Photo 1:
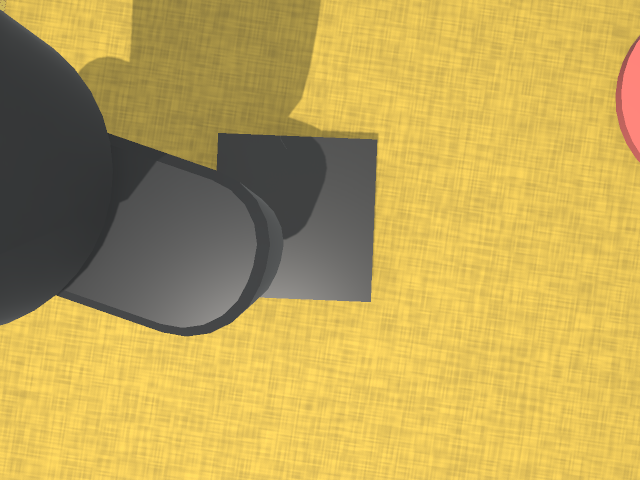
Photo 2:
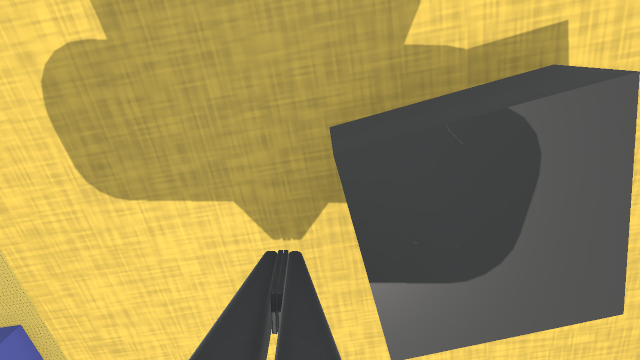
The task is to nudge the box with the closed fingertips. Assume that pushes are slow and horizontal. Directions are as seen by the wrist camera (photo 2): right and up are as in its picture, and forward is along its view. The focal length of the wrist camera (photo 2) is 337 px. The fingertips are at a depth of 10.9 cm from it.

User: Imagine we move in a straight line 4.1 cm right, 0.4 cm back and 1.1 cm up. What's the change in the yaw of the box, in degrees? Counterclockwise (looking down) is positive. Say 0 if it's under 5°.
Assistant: 0
